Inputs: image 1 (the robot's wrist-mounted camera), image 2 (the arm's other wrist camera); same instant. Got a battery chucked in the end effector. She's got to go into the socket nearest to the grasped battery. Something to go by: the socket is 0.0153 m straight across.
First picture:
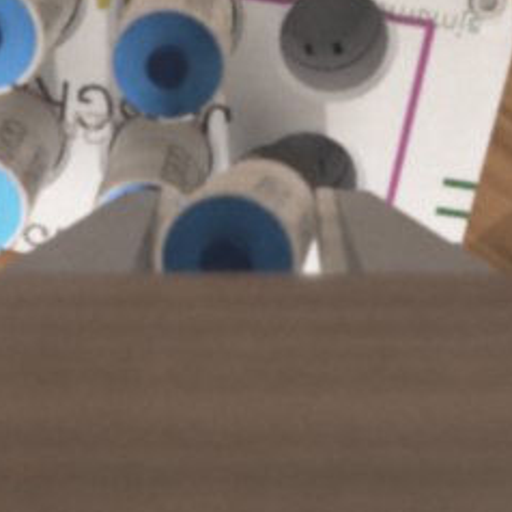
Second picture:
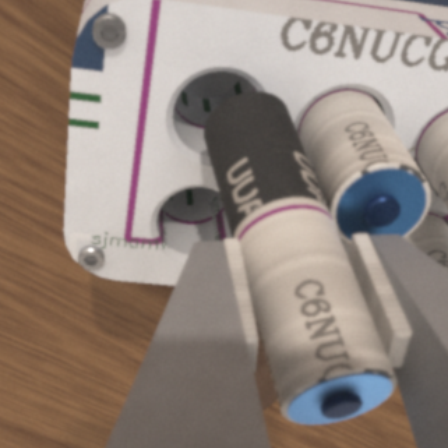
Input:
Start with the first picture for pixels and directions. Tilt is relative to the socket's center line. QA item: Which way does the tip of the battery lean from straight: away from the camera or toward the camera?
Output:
The tip leans 16.3° away from the camera.
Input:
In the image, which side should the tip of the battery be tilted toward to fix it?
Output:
Left
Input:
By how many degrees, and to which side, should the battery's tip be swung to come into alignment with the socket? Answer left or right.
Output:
5.5 degrees, left
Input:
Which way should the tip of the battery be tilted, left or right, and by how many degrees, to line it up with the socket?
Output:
Left, 5.5 degrees
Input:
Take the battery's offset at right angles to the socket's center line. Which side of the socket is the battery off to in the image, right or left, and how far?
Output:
Left, 4.2 mm
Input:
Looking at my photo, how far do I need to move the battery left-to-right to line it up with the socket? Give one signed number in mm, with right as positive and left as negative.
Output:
+4.2 mm
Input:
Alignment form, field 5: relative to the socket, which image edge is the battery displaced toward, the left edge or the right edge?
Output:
Left edge
